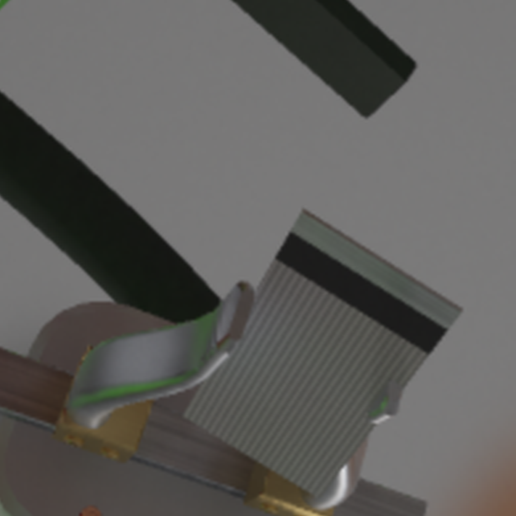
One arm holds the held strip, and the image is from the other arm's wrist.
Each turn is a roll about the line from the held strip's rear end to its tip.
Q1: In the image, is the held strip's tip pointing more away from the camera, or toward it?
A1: Toward
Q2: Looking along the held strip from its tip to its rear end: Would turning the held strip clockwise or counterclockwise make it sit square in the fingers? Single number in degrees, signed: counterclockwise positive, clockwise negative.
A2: +14.2
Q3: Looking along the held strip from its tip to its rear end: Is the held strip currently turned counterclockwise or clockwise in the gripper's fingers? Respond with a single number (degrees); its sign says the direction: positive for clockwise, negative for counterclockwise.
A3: +14.2
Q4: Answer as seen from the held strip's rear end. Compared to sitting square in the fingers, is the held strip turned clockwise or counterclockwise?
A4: Counterclockwise
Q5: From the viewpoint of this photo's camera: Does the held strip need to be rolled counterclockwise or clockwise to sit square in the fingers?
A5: Counterclockwise
